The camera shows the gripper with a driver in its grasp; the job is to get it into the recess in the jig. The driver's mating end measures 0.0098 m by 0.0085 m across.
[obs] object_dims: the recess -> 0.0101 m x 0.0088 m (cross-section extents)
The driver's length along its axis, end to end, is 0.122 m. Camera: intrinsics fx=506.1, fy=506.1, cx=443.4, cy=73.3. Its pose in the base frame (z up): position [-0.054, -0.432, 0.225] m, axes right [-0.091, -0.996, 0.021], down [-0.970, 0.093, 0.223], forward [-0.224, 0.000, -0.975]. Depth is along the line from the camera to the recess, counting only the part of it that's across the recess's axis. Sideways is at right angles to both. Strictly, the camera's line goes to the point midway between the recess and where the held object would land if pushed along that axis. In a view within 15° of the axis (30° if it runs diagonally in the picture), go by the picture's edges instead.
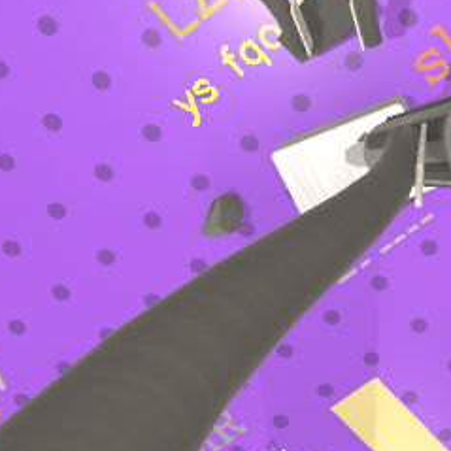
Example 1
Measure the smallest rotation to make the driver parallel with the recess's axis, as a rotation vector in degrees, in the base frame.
[-24, -20, 0]
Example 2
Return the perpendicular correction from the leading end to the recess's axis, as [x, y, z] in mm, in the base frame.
[1.2, -4.5, 0.0]
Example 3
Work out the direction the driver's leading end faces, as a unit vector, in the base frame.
[-0.34, 0.40, -0.85]
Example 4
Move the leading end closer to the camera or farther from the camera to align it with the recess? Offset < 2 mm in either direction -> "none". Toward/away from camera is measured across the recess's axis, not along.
Closer
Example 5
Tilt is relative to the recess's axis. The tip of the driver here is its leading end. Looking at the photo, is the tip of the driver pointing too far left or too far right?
It's pointing too far left.
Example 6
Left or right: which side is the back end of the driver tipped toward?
Right
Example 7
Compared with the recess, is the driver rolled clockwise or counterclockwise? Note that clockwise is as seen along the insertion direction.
Clockwise
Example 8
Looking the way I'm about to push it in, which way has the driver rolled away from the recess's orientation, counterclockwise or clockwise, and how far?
Clockwise, 19°.
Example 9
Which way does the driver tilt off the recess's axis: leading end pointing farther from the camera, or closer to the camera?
Farther
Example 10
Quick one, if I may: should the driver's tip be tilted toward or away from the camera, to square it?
Toward
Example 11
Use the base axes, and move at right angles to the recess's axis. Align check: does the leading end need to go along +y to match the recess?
No
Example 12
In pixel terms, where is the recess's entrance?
(368, 142)
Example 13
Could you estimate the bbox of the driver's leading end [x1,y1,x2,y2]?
[346, 145, 364, 164]
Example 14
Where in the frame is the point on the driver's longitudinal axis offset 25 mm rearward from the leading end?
(370, 153)
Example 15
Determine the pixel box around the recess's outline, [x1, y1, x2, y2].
[357, 132, 379, 152]
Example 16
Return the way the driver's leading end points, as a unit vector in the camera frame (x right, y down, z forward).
[-0.39, 0.17, 0.90]
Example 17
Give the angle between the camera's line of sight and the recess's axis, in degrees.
22
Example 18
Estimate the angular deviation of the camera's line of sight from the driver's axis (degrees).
13
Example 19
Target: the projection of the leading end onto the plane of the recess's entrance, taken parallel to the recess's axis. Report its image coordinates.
(358, 145)
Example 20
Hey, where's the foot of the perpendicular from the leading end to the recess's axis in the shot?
(365, 151)
